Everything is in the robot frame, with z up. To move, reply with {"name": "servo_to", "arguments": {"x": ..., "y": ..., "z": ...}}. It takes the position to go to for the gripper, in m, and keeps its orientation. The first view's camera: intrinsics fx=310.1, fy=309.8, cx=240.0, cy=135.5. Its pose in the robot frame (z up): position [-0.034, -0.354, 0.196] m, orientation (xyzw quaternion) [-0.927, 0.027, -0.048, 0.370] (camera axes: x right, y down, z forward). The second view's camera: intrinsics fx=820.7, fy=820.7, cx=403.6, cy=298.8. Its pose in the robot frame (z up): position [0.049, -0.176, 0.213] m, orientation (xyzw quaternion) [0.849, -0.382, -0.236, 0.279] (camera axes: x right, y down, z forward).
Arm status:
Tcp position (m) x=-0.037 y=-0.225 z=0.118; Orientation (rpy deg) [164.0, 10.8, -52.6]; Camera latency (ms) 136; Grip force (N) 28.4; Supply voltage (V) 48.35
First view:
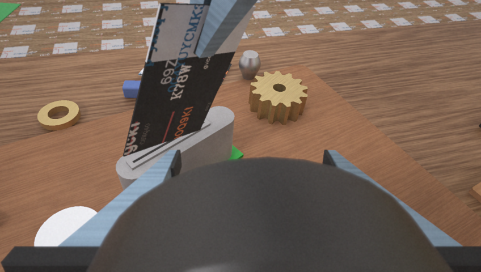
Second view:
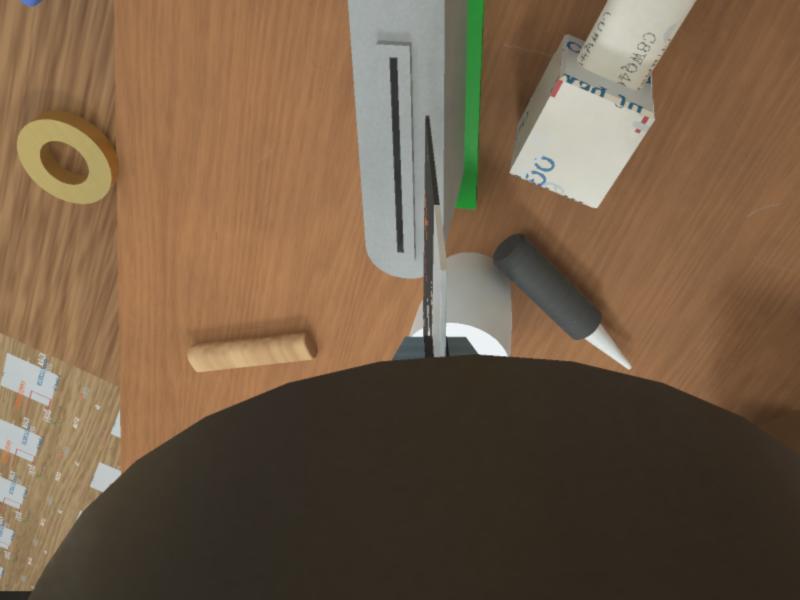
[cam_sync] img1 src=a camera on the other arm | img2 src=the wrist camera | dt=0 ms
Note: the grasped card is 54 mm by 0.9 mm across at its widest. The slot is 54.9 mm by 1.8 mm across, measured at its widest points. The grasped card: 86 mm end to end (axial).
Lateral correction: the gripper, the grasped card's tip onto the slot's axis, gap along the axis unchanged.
{"name": "servo_to", "arguments": {"x": -0.036, "y": -0.212, "z": 0.118}}
